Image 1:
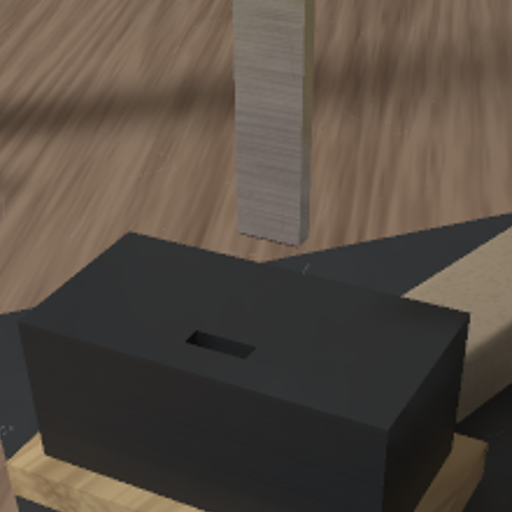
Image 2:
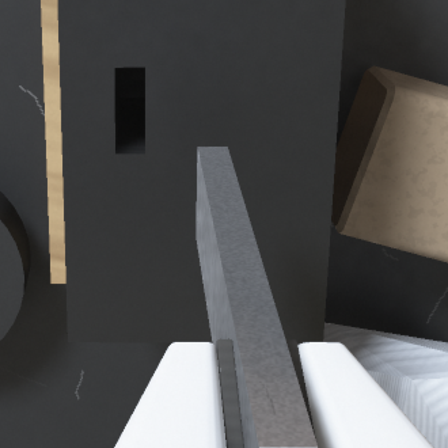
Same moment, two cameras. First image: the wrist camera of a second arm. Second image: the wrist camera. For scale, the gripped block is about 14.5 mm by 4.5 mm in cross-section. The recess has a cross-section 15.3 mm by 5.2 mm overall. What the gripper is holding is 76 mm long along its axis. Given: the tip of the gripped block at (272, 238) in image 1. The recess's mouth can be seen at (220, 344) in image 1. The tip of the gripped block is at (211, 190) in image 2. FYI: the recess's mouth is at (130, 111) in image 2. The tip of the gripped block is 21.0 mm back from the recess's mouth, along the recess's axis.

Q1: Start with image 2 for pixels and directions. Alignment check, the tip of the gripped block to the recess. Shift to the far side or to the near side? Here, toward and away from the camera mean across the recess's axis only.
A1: Near side
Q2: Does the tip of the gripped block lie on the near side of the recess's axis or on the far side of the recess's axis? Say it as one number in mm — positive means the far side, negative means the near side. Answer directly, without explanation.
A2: 7.7
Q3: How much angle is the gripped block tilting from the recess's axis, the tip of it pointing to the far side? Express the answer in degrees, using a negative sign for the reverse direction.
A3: -1
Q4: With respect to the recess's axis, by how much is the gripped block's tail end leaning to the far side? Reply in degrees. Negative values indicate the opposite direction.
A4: 1
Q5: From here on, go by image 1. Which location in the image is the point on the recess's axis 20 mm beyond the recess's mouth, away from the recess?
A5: (216, 262)
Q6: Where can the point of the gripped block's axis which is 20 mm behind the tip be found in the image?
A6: (273, 145)
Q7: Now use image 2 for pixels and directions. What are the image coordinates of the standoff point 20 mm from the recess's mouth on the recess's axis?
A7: (128, 146)
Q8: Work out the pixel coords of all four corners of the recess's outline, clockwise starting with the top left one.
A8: (114, 67), (145, 67), (145, 153), (115, 153)
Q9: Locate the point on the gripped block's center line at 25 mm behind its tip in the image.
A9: (226, 259)
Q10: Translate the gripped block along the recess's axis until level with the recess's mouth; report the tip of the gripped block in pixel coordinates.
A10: (202, 148)
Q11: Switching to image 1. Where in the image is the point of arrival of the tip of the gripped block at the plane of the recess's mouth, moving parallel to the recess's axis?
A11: (273, 323)
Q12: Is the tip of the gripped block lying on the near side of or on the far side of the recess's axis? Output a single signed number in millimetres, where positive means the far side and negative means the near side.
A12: 7.6
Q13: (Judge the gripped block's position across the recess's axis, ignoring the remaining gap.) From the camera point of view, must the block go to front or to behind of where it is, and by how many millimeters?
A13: To front, 7.6 mm
